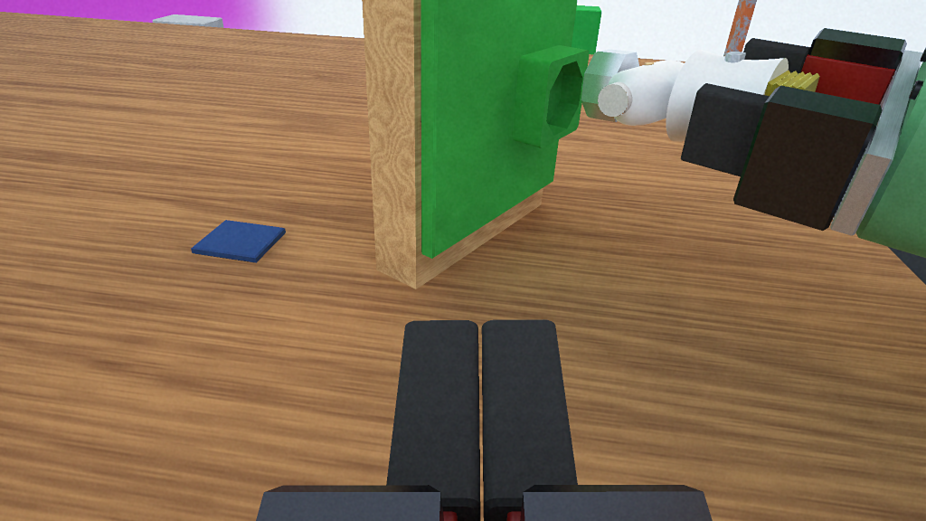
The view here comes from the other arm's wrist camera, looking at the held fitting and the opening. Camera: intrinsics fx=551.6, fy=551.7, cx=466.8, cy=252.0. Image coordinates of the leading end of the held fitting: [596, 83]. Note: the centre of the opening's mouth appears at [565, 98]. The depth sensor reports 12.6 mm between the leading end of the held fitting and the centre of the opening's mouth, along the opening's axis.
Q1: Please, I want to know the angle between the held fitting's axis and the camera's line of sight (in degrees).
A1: 67
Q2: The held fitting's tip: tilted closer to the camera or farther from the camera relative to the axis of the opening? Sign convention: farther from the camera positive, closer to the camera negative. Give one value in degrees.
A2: 1
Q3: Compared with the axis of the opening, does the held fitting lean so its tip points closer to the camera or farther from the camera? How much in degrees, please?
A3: 1° farther
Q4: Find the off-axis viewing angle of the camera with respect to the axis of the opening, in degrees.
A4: 65
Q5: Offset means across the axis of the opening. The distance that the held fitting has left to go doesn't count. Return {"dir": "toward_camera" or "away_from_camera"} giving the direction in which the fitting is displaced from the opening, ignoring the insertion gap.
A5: {"dir": "toward_camera"}
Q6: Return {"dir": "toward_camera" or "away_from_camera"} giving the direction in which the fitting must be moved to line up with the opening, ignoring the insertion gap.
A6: {"dir": "away_from_camera"}
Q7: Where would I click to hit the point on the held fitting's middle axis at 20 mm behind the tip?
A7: [644, 90]
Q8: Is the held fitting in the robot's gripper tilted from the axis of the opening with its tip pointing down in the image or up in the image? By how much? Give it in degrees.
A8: 3° down
